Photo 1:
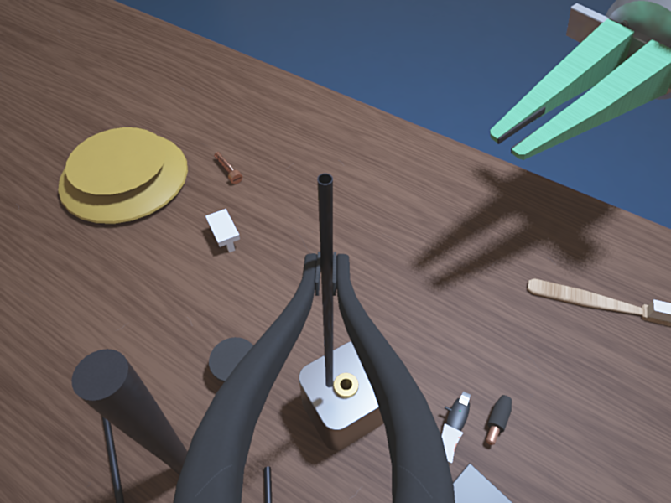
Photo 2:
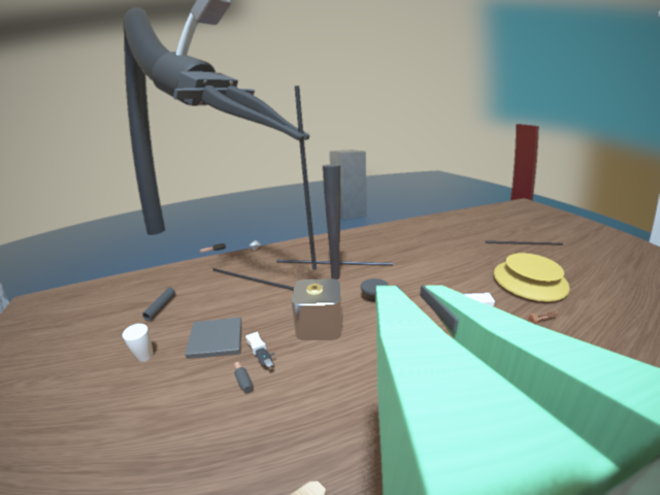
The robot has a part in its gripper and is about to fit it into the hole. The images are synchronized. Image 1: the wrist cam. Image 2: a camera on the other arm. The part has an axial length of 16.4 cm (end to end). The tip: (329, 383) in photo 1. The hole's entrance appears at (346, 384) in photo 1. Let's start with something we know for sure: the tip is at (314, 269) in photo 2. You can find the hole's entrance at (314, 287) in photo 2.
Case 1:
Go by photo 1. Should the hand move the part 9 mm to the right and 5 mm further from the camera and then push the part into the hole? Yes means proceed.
No. Tilt the part's top 3° further from the camera, pivoting on its tip. Then make that move, and slide it straight in.
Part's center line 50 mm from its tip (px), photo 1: (328, 346)
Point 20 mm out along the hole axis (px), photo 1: (346, 369)
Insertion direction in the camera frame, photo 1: [0.00, 0.59, 0.81]
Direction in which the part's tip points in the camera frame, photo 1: [-0.01, 0.55, 0.83]
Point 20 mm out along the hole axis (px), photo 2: (313, 267)
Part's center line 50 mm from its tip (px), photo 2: (309, 217)
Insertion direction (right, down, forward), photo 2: [0.04, 0.93, 0.38]
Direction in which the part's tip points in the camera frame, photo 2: [0.08, 0.93, 0.36]
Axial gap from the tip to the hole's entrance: 13 mm
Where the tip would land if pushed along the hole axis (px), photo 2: (315, 281)
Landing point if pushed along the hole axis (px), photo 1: (329, 393)
